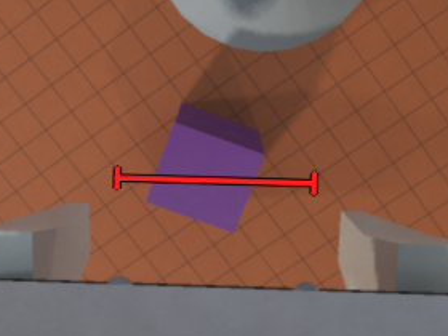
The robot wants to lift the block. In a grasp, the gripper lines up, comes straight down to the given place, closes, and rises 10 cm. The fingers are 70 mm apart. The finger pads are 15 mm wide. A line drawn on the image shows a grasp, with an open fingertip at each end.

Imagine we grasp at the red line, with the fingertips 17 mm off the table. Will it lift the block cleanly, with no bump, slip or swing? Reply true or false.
true
